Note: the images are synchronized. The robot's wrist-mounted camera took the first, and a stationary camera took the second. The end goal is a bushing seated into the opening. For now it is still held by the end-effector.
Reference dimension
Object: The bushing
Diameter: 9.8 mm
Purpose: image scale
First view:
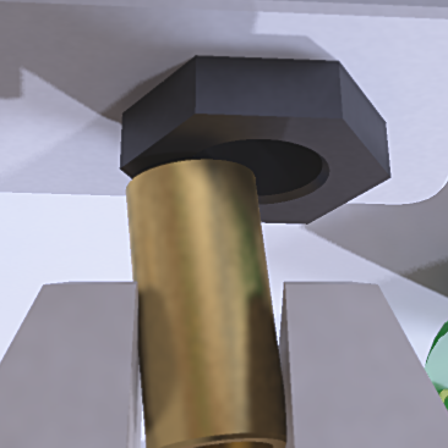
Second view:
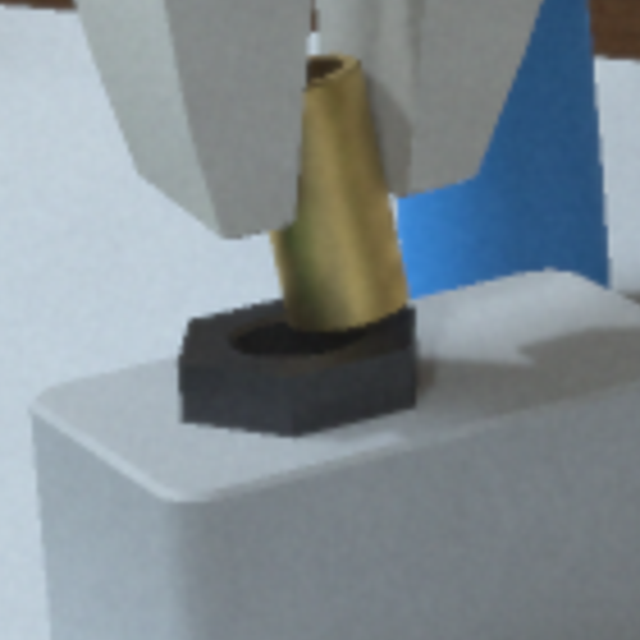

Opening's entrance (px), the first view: (256, 173)
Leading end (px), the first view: (190, 185)
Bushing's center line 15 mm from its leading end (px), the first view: (212, 388)
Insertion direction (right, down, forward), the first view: [0.00, -0.81, 0.58]
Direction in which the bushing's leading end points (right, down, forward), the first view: [-0.11, -0.85, 0.51]
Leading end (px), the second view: (349, 308)
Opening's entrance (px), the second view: (297, 333)
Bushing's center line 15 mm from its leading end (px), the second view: (309, 125)
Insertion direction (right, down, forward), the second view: [0.06, 0.98, 0.19]
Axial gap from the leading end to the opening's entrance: 0.8 mm
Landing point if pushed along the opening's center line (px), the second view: (349, 318)
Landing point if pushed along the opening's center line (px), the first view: (190, 175)

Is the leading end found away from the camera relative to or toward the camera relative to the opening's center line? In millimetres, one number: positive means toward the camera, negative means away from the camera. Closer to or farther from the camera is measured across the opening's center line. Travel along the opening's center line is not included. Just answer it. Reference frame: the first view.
-0.4

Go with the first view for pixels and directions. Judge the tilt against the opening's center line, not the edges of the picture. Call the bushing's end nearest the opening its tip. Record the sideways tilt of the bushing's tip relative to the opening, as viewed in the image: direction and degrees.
Left, 6°

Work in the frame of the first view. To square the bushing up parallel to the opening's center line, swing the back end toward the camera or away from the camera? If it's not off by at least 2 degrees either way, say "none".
Toward

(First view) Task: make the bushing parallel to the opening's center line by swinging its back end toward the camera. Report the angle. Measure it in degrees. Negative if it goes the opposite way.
4
